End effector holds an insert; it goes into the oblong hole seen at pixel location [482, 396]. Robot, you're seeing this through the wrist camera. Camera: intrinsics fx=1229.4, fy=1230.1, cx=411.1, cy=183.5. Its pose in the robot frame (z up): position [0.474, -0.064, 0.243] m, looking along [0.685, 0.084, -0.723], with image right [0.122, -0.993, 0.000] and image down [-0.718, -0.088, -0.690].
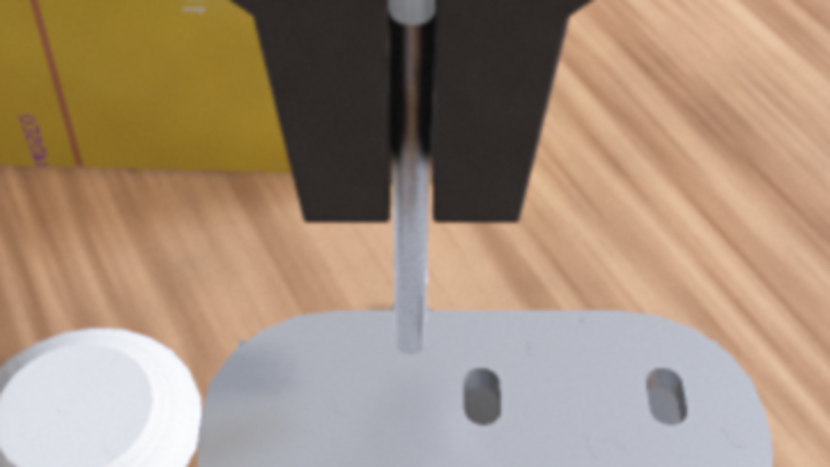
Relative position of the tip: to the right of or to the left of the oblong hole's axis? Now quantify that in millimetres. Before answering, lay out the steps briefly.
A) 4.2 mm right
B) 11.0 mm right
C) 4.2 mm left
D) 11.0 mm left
Tip at (410, 326), oblong hole at (482, 396)
Gap along the axis ≈ 10.9 mm
Pushed straight in, it lands at (410, 370)
Its miss has a component of 72.8 px left
Scale that way ≈ 6.64 px/mm
Offset = 72.8 / 6.64 = 11.0 mm
So: D
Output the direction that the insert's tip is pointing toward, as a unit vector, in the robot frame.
[0.20, 0.03, -0.98]
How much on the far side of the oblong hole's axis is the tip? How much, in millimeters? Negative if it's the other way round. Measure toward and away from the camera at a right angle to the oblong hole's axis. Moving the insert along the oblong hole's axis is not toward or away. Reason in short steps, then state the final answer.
Tip at (410, 326), oblong hole at (482, 396)
Gap along the axis ≈ 10.9 mm
Pushed straight in, it lands at (410, 370)
Its miss has a component of 22.9 px to the far side
Scale that way ≈ 5.54 px/mm
Offset = 22.9 / 5.54 = 4.1 mm
So: 4.1
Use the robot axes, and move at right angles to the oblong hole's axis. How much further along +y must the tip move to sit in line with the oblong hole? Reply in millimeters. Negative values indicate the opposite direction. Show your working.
Move right ≈ 11.0 mm, along [0.07, -1.00, 0.00]
Move to the far side ≈ -4.1 mm, along [1.00, 0.07, 0.00]
y: 11.0 × -1.0 + -4.1 × 0.07 = -11.3 mm
So: -11.3
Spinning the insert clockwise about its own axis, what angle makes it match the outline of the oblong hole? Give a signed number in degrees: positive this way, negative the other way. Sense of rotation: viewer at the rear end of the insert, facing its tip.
0
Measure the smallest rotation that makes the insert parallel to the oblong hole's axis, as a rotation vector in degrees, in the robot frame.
[-2, 11, 0]
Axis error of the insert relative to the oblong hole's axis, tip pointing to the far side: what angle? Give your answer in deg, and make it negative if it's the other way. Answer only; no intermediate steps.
11
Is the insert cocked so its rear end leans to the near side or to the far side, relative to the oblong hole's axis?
near side
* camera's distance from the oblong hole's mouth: 18.7 cm
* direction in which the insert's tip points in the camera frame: [0.00, 0.53, 0.85]
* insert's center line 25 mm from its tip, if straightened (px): (410, 210)
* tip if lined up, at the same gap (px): (485, 352)
